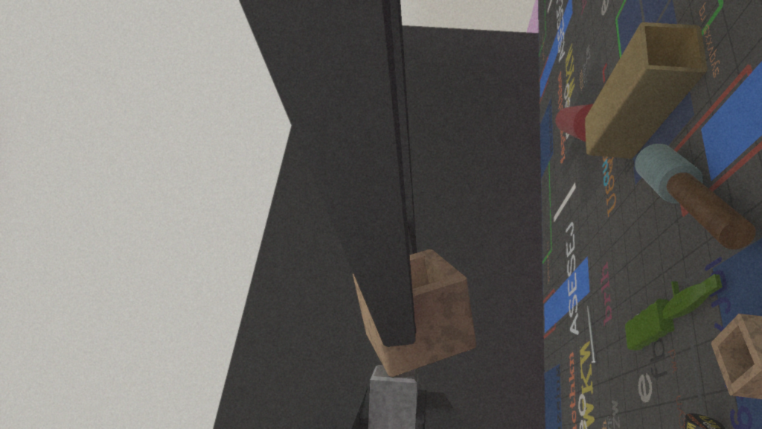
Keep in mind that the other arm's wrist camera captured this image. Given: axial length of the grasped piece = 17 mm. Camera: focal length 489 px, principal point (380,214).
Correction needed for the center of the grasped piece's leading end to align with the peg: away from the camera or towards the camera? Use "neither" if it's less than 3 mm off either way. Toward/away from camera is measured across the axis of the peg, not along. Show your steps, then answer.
Leading end at (418,339), peg at (395,371)
Gap along the axis ≈ 5.7 mm
Pushed straight on, it lands at (417,363)
Its miss has a component of 9.0 px away from the camera
Scale that way ≈ 1.23 px/mm
Offset = 9.0 / 1.23 = 7.3 mm
So: towards
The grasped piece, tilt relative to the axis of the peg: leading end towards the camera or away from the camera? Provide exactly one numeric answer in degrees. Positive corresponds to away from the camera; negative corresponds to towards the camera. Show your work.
If it were straight, the grasped piece would be seen about 77° from end-on
It's seen about 58° from end-on
Its tail end leans 77 - 58 = 19° towards the camera, so its leading end points away from the camera
So: 19
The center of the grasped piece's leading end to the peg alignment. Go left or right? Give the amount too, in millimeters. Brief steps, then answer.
Leading end at (418,339), peg at (395,371)
Gap along the axis ≈ 5.7 mm
Pushed straight on, it lands at (417,363)
Its miss has a component of 21.7 px right
Scale that way ≈ 4.33 px/mm
Offset = 21.7 / 4.33 = 5.0 mm
So: left, 5.0 mm
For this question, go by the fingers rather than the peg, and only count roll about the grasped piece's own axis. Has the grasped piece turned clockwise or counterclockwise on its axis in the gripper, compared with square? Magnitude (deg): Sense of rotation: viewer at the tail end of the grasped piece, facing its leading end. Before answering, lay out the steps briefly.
Across its leading end, its midline runs from (376,353) to (458,326)
Square in the fingers, that would run from (375,345) to (462,334)
So it's rolled about 21° counterclockwise
So: counterclockwise, 21 degrees
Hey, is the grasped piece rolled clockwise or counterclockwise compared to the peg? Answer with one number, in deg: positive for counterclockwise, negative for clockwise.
21
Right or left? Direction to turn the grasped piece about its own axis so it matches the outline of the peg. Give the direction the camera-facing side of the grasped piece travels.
left
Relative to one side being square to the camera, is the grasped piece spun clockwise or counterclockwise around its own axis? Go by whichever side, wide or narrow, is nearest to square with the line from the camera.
counterclockwise
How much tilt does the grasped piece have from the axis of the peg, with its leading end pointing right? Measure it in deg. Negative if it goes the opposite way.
12
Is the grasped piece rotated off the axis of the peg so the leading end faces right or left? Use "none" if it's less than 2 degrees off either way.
right
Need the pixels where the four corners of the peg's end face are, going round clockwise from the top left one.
(378,364), (415,367), (414,379), (373,376)
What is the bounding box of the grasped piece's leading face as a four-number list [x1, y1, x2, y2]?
[365, 308, 478, 378]
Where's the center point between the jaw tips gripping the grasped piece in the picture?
(403,302)
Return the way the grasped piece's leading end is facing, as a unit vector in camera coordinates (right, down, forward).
[0.19, 0.94, 0.30]
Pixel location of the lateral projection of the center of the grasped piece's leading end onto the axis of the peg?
(396,346)
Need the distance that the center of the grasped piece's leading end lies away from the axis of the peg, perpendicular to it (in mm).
8.9 mm
